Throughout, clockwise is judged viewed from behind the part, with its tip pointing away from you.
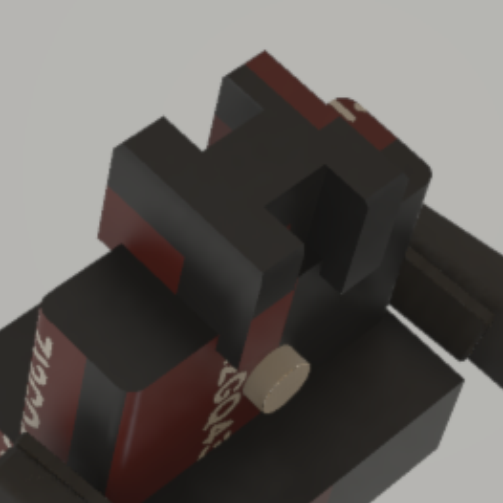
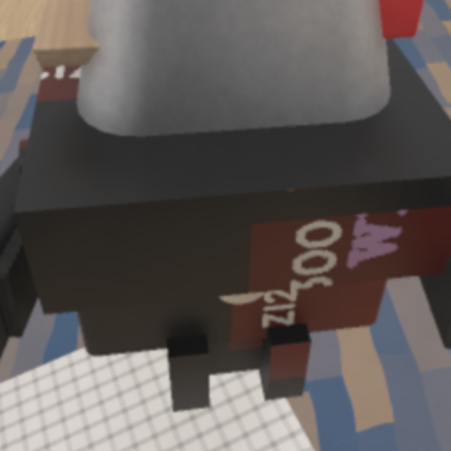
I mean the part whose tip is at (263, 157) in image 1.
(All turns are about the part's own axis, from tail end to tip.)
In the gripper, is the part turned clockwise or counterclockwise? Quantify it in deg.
9° counterclockwise
